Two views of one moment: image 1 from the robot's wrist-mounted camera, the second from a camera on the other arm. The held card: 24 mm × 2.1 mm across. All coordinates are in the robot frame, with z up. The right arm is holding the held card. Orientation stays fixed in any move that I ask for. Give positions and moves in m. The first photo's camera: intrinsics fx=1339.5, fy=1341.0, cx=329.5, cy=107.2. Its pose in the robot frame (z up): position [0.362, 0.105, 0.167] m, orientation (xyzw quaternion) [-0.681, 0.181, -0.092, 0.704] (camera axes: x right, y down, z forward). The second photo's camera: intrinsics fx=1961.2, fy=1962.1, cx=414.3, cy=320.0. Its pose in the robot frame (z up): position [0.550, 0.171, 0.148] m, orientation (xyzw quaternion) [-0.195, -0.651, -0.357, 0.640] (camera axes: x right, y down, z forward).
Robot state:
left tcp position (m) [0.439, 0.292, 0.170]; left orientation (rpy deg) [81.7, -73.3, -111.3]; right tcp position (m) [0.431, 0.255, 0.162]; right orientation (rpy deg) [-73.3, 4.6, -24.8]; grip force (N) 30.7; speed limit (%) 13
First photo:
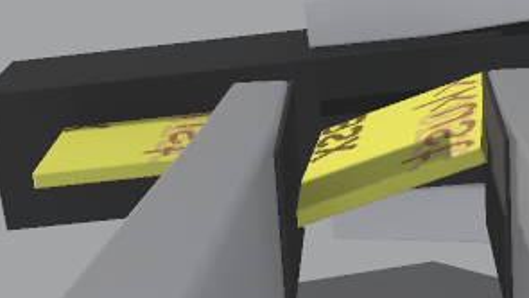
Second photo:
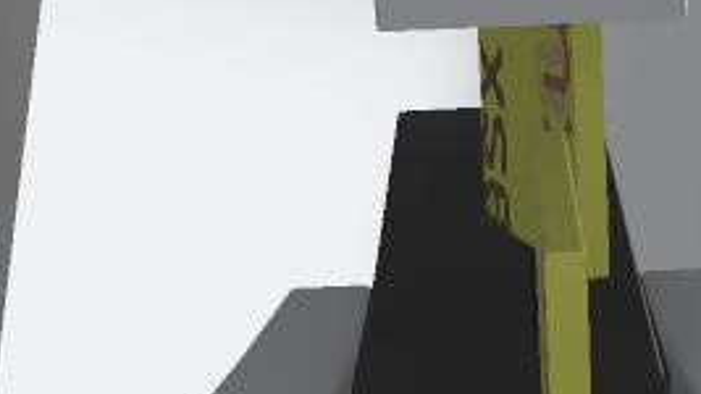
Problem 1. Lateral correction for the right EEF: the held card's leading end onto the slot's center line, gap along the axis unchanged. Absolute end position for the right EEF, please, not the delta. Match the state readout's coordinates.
[0.431, 0.255, 0.162]
